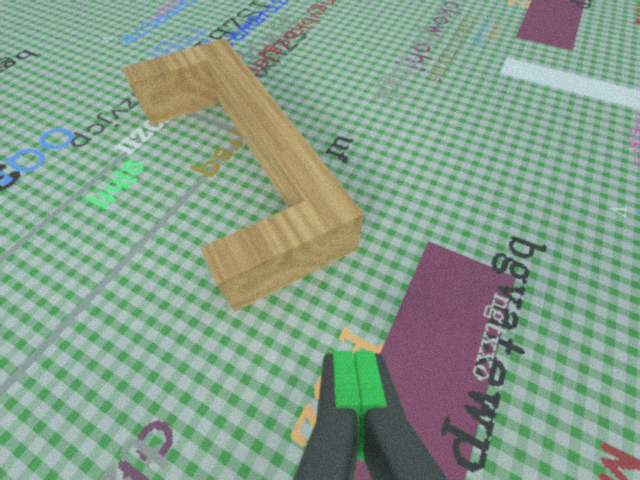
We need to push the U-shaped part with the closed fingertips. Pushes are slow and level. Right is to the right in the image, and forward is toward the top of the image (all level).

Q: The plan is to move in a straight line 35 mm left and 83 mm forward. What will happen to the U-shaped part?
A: It slides along with almost no turn.
